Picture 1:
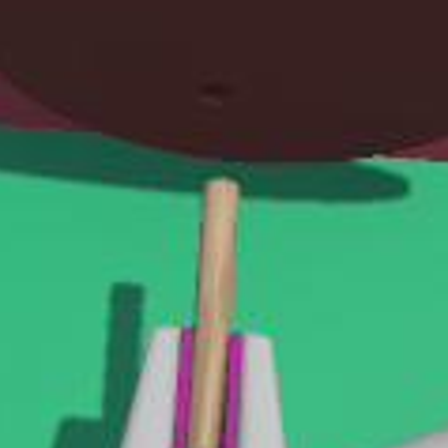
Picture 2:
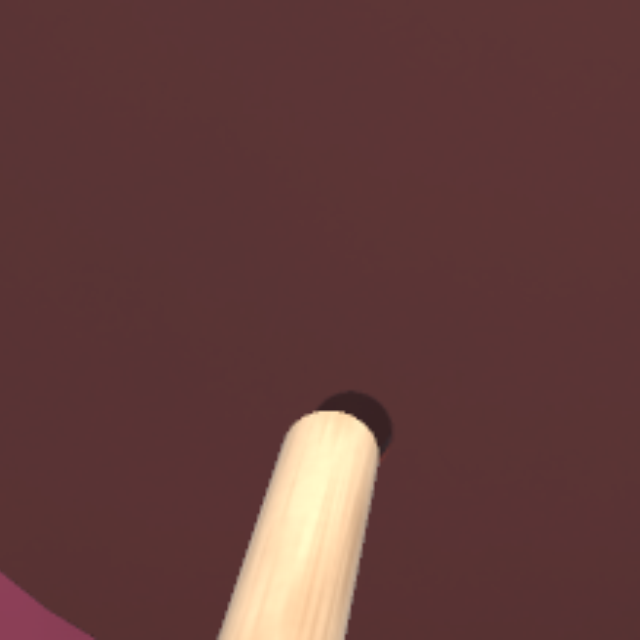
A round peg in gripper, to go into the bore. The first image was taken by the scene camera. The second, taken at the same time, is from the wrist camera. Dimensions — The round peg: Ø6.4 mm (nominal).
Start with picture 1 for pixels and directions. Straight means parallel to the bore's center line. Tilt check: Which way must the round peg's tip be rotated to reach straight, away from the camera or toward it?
The tip must be rotated 4° away from the camera.
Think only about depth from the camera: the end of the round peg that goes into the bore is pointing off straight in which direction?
Toward the camera
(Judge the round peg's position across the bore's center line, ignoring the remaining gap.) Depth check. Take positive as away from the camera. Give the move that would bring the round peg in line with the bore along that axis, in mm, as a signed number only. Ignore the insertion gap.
+10.0
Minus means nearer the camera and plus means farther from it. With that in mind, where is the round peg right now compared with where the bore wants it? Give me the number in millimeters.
-10.0 mm
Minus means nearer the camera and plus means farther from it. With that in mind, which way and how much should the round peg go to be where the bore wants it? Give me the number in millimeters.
+10.0 mm
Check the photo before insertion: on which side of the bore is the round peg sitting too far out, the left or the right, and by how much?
The right, 2.3 mm
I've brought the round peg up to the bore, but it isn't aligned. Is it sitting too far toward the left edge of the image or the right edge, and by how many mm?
The right edge, 2.3 mm
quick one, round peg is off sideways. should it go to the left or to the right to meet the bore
to the left
